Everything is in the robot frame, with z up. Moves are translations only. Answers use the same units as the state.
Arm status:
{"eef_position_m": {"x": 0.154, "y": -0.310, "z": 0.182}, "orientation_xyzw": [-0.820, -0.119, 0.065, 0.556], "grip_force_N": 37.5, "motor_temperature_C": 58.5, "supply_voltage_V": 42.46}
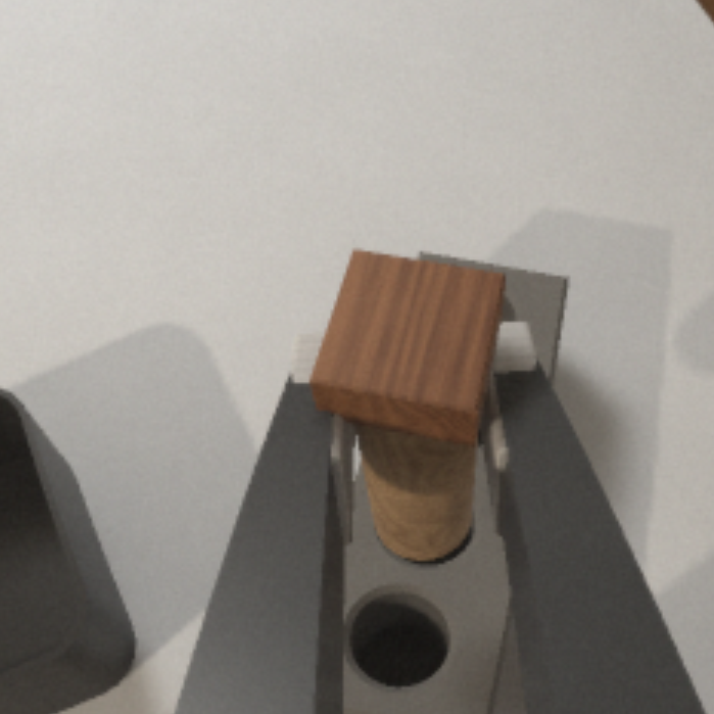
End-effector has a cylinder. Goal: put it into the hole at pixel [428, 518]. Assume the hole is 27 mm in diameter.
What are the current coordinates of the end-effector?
{"x": 0.154, "y": -0.310, "z": 0.182}
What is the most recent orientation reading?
[-0.820, -0.119, 0.065, 0.556]
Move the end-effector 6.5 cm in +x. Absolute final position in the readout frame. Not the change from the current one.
{"x": 0.219, "y": -0.310, "z": 0.182}
